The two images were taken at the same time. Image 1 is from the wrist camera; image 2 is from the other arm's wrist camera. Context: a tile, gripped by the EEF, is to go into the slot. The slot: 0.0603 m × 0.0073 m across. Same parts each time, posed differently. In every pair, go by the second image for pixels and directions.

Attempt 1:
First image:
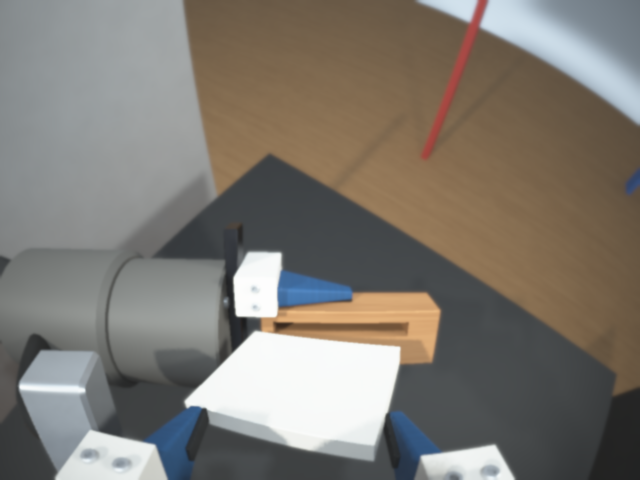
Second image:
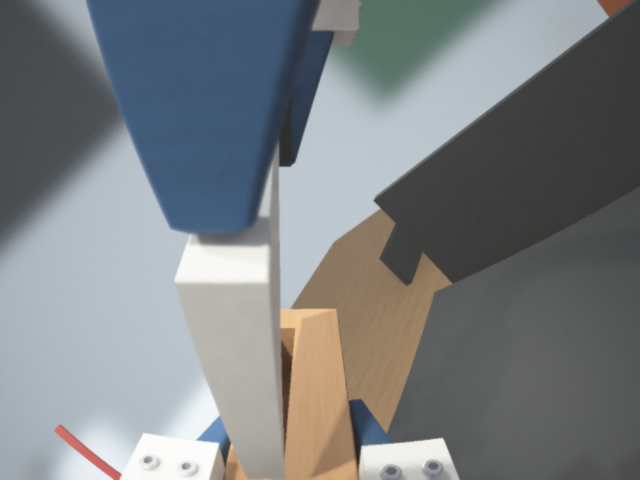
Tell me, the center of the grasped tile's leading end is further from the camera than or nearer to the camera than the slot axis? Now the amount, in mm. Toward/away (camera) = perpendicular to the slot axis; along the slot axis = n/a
Nearer, 8.0 mm
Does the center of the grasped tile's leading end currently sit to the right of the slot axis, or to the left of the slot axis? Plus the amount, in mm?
Left, 2.1 mm
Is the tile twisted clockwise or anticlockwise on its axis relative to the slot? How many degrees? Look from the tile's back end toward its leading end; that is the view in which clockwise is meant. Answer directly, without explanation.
Anticlockwise, 5°
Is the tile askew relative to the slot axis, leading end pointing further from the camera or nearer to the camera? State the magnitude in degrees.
Further, 19°
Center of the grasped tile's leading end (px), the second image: (266, 352)
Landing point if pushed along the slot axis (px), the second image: (271, 404)
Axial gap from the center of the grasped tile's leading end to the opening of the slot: 16.5 mm

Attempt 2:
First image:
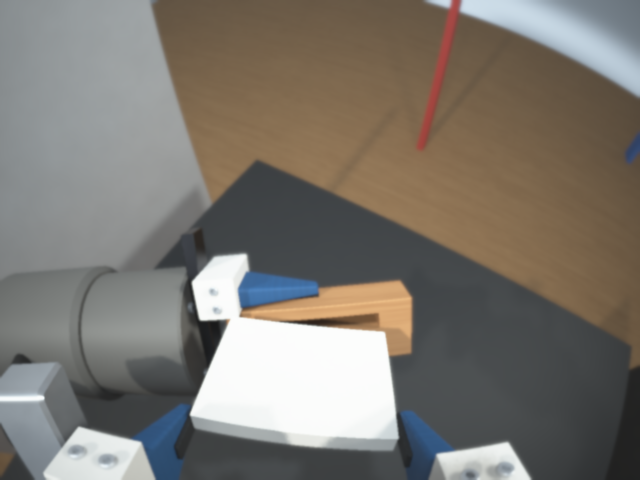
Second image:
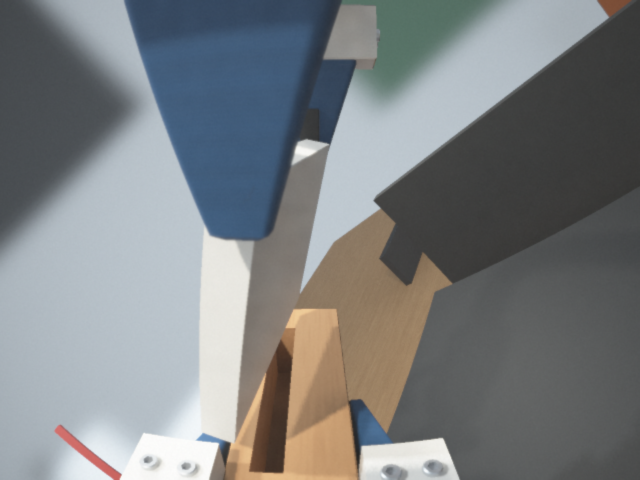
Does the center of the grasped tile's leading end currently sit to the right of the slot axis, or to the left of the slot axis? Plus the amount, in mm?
Left, 3.3 mm
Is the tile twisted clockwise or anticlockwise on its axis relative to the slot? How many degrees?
Clockwise, 10°
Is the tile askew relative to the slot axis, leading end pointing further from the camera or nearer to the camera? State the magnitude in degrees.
Further, 7°
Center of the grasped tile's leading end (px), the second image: (261, 350)
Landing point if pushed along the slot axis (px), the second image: (265, 384)
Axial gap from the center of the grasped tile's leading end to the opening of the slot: 11.5 mm

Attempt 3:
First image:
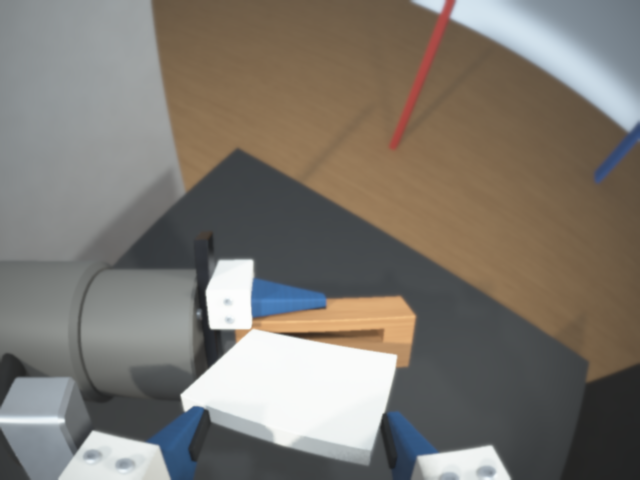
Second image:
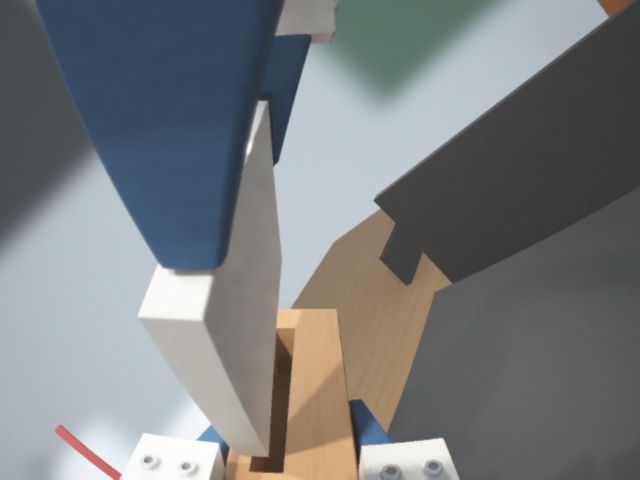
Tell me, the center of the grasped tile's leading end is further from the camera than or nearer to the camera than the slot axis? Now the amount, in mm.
Further, 0.6 mm
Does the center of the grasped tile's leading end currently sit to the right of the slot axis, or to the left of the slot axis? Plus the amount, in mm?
Left, 3.0 mm
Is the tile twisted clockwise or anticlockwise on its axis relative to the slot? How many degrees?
0°
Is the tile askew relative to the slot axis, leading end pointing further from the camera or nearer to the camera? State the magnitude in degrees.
Further, 24°
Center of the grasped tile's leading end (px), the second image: (262, 341)
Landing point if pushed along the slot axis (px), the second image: (266, 383)
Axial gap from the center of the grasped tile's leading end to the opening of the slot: 14.2 mm

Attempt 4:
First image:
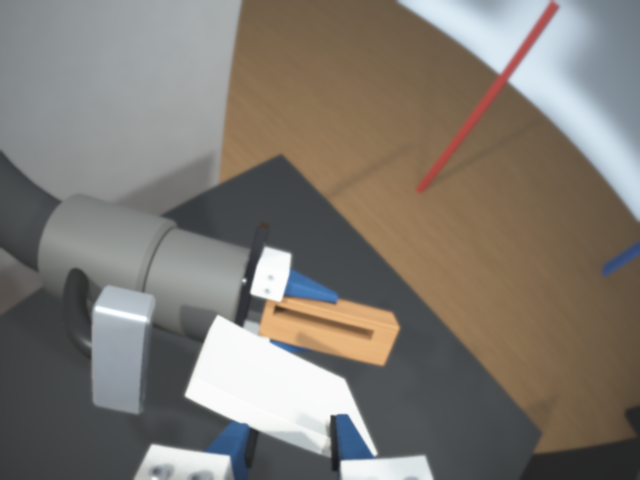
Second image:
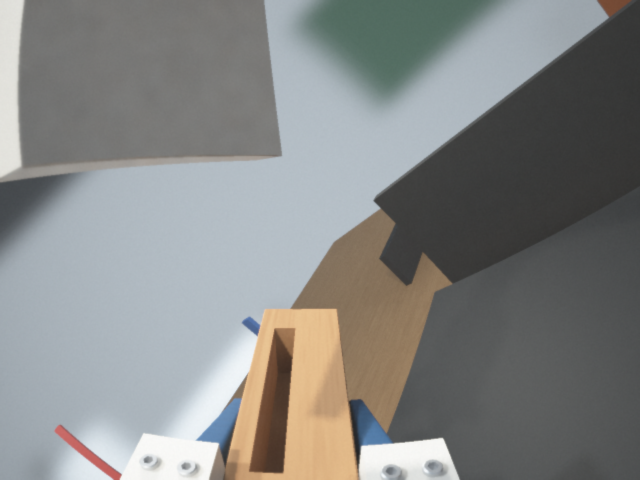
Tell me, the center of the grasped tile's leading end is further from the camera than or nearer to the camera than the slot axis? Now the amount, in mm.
Nearer, 20.7 mm
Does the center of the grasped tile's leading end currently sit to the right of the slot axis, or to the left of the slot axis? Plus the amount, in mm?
Left, 13.3 mm
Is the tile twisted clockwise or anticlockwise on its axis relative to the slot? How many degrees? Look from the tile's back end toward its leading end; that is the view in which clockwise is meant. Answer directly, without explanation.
Clockwise, 16°
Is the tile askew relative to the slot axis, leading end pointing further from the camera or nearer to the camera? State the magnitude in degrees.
Nearer, 7°
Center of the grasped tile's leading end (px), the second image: (190, 160)
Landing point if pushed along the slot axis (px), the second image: (232, 446)
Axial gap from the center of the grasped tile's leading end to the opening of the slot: 60.6 mm

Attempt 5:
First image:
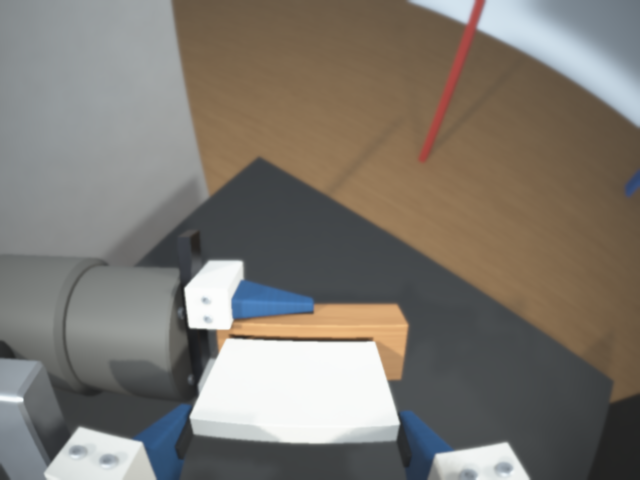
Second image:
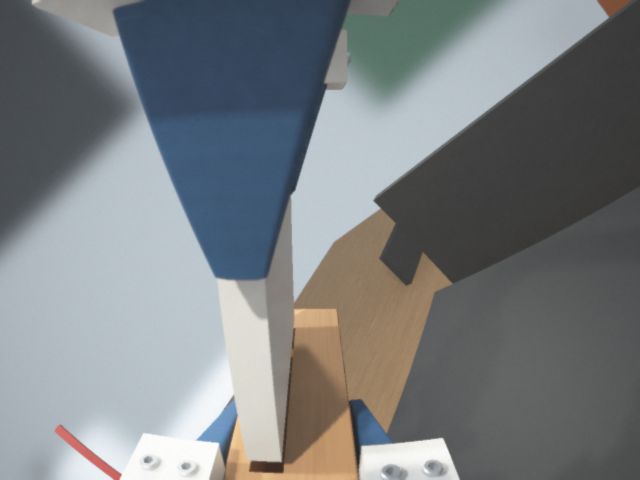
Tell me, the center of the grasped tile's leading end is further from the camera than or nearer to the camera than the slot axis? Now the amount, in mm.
0.0 mm
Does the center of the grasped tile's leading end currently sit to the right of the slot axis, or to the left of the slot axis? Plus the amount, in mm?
0.0 mm
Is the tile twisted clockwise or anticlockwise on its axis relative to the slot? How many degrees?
0°
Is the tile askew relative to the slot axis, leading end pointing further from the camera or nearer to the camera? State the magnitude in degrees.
0°
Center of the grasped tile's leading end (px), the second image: (276, 373)
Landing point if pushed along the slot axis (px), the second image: (277, 384)
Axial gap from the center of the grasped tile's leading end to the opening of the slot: 3.9 mm
